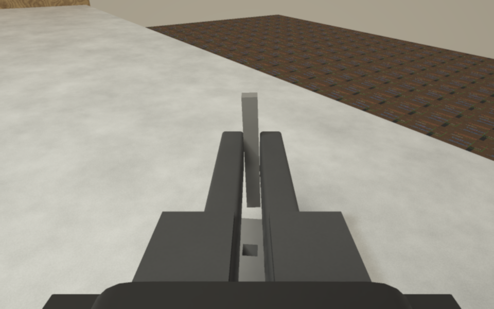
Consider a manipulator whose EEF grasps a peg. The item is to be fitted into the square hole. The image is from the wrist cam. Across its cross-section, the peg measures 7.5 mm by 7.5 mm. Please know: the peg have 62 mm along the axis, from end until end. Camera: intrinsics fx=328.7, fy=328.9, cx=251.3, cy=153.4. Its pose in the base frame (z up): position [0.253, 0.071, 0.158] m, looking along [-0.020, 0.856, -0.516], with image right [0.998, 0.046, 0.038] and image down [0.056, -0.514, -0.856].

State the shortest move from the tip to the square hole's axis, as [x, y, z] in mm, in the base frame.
[-0.6, -11.6, 0.0]

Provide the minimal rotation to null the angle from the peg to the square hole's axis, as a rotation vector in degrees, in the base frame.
[4, 4, 0]

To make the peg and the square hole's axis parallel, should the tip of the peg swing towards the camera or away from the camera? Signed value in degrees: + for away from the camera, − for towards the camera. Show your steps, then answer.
Tip at (253, 203)
50 mm back along its center line: (250, 118)
If it were straight, that would be at (258, 121)
The difference has a component of 3.0 px away from the camera
At about 0.89 px/mm, that's 3.0 / 0.89 = 3.4 mm
Its tail end leans asin(3.4 / 50) = 4° that way, so its tip points towards the camera
=> 4

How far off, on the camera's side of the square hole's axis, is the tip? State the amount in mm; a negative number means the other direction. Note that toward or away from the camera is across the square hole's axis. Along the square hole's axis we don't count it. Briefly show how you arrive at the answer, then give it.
Tip at (253, 203), square hole at (250, 250)
Gap along the axis ≈ 24.0 mm
Pushed straight in, it lands at (252, 235)
Its miss has a component of 15.1 px away from the camera
Scale that way ≈ 1.3 px/mm
Offset = 15.1 / 1.3 = 11.6 mm
=> -11.6

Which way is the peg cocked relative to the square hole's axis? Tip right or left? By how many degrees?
Right, 4°

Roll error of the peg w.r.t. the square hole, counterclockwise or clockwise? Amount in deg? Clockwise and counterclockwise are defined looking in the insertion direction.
Counterclockwise, 2°
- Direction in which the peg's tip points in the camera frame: [0.03, 0.89, 0.46]
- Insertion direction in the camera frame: [-0.04, 0.86, 0.52]
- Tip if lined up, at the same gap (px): (251, 217)
